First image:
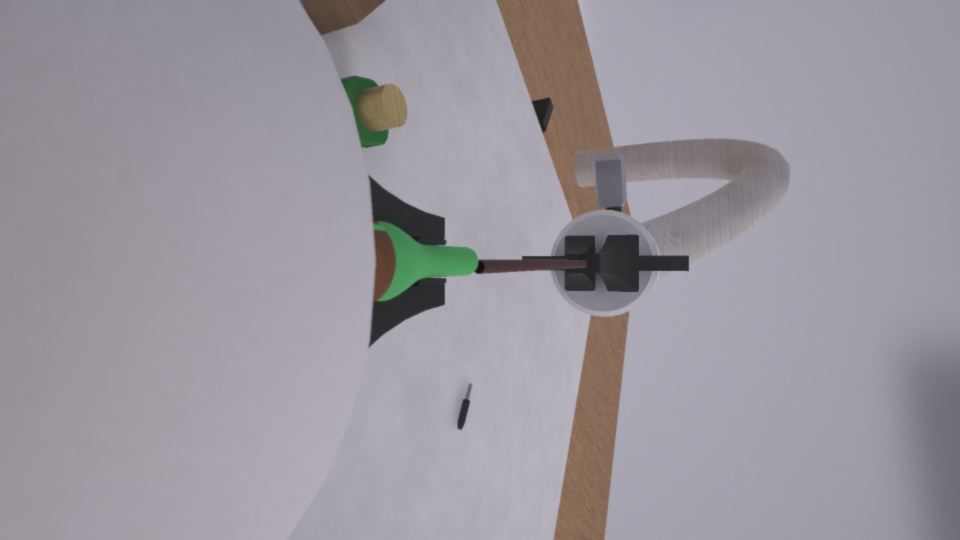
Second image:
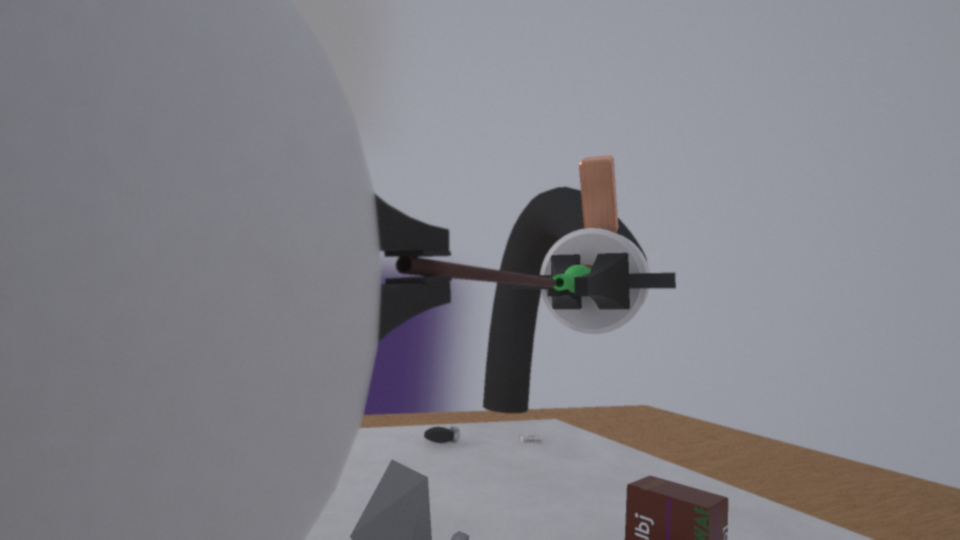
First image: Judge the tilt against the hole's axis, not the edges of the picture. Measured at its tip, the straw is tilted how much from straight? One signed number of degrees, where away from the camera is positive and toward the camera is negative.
+4°

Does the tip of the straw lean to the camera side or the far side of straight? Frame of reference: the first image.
It leans to the far side, by 4°.

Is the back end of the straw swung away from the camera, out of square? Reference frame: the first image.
No

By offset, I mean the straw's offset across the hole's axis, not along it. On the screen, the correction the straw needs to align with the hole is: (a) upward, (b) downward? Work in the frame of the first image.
(a) upward

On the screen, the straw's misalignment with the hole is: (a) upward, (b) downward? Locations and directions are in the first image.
(b) downward
